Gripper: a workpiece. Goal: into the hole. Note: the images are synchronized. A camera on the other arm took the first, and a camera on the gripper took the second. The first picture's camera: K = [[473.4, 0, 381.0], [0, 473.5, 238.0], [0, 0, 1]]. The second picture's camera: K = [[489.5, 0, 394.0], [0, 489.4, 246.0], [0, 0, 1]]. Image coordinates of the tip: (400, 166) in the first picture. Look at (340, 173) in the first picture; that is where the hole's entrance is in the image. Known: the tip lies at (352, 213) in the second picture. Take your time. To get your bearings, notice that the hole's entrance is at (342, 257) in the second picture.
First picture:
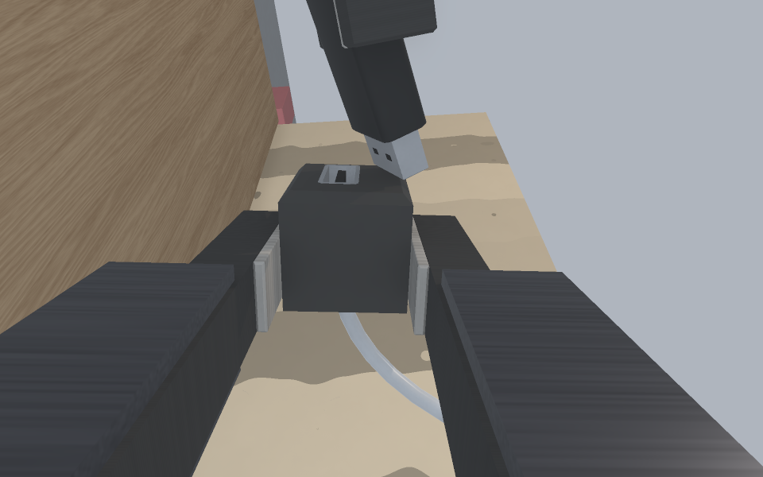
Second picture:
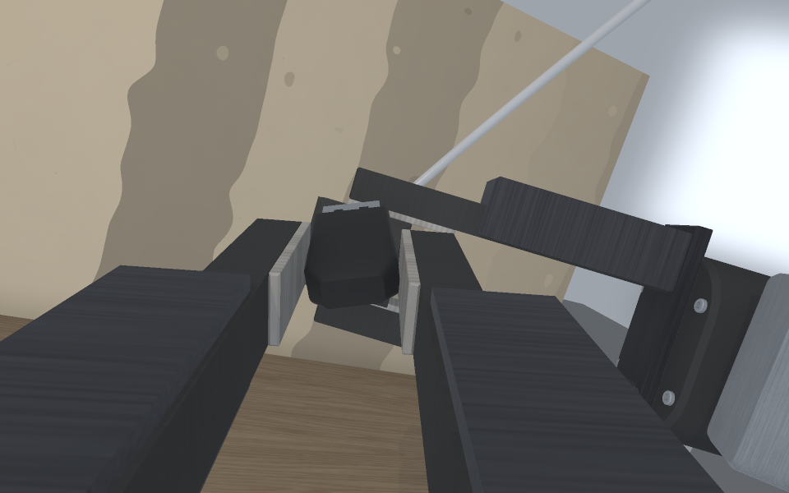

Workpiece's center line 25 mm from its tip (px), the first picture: (370, 73)
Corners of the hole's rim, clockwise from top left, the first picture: (329, 165), (356, 166), (353, 182), (322, 182)
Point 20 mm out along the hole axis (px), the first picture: (340, 95)
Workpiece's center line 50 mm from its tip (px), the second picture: (353, 291)
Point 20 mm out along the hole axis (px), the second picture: (337, 264)
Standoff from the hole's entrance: 2.3 mm
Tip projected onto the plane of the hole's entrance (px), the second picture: (352, 213)
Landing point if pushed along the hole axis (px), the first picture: (399, 174)
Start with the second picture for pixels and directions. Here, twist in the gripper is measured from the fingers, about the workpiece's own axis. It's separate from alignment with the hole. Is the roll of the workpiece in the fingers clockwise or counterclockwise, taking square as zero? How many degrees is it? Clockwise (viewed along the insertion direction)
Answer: Counterclockwise, 9.8°
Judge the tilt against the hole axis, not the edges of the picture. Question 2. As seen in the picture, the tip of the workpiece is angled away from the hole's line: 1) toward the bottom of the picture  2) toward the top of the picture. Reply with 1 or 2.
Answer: 2
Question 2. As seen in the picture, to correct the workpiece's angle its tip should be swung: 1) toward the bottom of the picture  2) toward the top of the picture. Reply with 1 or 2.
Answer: 1
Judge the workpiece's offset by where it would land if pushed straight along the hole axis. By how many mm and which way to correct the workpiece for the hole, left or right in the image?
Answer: 3.8 mm left
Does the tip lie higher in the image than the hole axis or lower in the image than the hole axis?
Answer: Higher
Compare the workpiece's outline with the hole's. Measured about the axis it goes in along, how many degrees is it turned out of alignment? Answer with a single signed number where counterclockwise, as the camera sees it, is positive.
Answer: +22.7 degrees
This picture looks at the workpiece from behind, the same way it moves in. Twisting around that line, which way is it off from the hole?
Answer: Counterclockwise.
